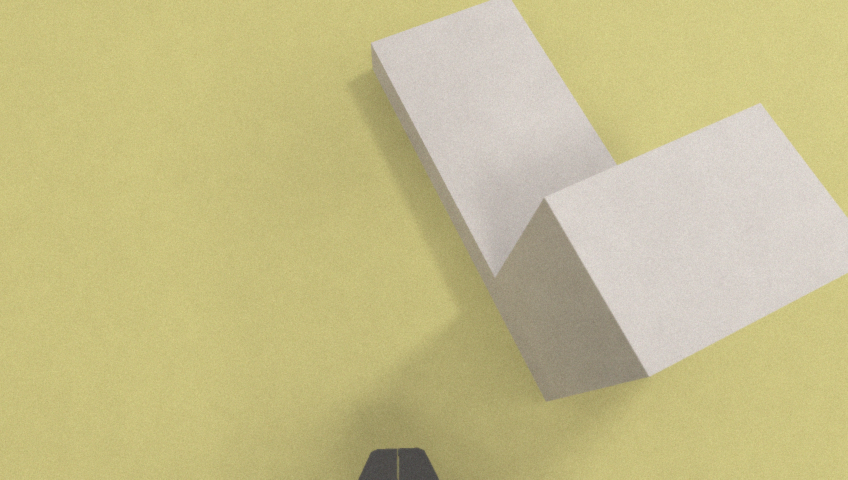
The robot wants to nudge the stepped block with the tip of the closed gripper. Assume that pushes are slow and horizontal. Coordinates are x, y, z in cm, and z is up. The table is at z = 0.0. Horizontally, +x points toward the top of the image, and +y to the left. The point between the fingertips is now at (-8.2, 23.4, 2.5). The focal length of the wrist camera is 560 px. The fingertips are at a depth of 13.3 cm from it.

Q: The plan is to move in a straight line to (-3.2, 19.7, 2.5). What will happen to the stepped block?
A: It slides along with almost no turn.

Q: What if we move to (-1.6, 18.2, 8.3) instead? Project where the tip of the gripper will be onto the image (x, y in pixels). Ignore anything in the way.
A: (684, 78)

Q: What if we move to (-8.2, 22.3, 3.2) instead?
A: (443, 455)

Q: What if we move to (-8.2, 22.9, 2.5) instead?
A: (418, 456)
